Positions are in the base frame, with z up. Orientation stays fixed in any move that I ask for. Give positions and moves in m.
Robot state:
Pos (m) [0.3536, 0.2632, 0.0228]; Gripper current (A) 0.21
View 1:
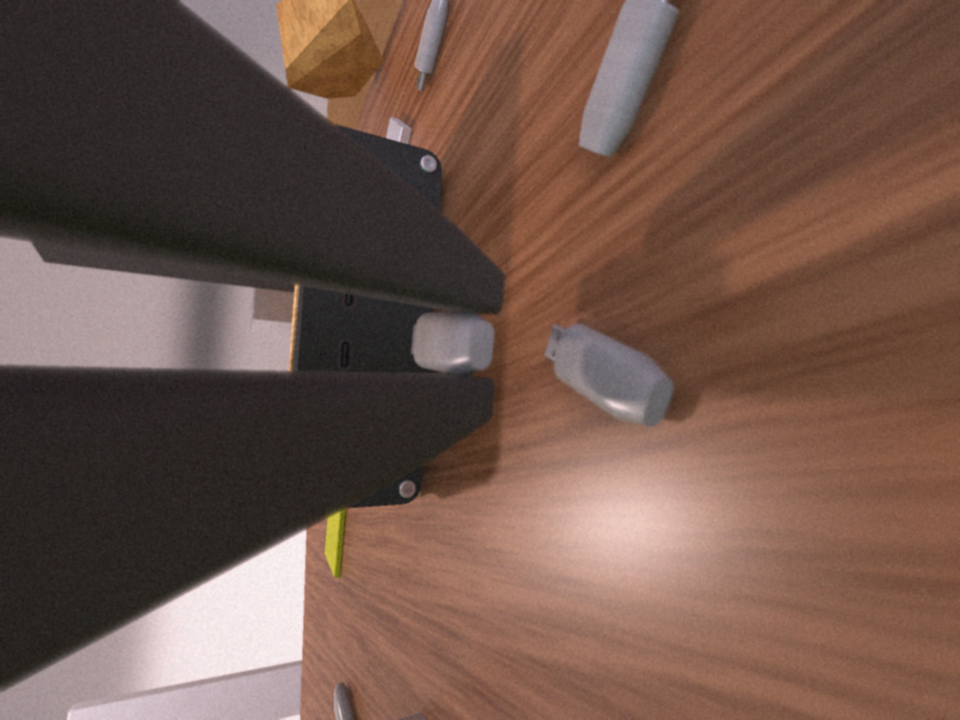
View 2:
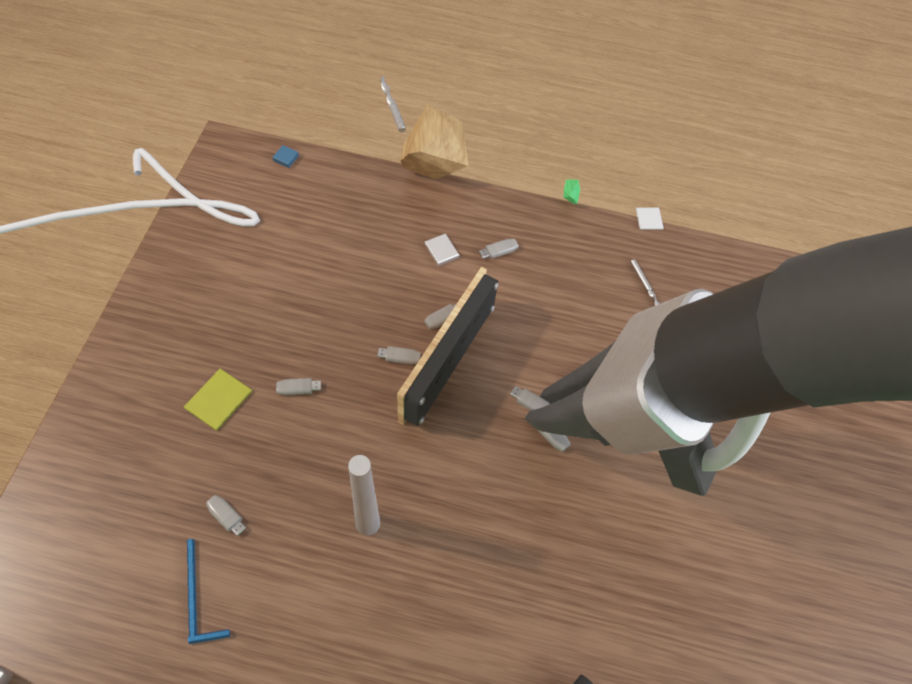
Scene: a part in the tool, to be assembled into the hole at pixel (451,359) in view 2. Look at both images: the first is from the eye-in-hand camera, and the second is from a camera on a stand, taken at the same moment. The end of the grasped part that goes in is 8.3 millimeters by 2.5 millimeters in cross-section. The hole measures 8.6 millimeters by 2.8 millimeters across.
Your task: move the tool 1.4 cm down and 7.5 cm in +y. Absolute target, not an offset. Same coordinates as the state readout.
[0.3536, 0.3382, 0.0088]
